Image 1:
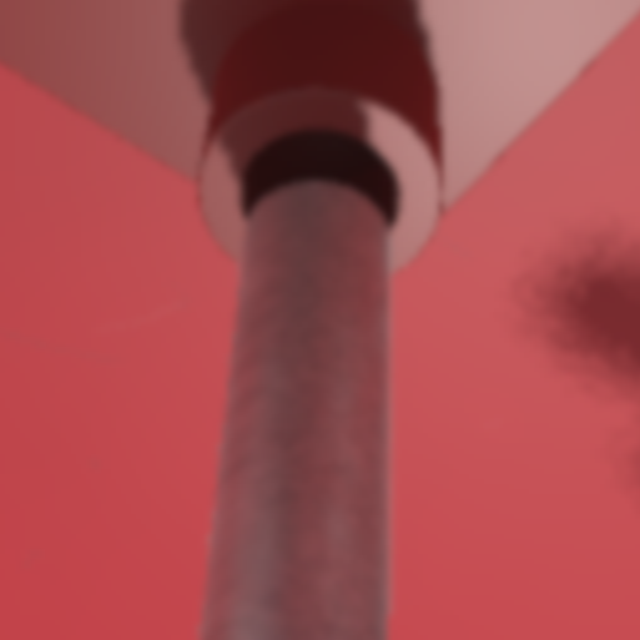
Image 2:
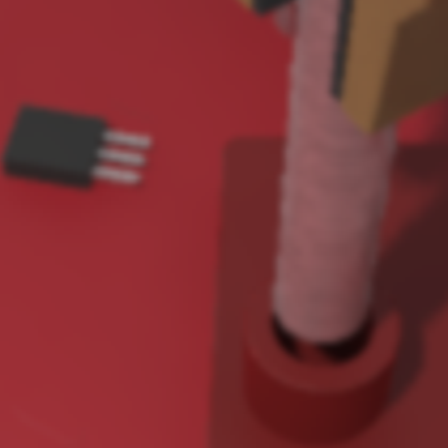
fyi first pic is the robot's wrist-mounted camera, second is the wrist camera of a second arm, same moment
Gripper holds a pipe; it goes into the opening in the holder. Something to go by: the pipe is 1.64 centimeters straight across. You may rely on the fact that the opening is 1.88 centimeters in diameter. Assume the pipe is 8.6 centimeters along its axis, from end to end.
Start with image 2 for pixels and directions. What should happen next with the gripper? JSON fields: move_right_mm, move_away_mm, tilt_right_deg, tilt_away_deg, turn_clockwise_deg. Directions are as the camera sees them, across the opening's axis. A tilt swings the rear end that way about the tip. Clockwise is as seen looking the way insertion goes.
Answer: {"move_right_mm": 0.8, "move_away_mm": 0.6, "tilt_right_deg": 0, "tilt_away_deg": 1, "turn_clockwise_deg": 0}
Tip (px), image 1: (316, 242)
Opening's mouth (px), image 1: (320, 197)
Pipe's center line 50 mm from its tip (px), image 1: (298, 574)
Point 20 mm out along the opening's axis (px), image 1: (312, 305)
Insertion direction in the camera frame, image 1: [0.02, -0.64, 0.77]
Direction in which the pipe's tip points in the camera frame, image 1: [0.01, -0.64, 0.77]
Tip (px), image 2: (321, 302)
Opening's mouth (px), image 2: (322, 323)
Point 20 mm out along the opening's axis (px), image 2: (330, 258)
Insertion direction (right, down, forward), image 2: [0.01, 0.51, 0.86]
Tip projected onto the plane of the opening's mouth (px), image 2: (318, 325)
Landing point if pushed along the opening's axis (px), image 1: (319, 204)
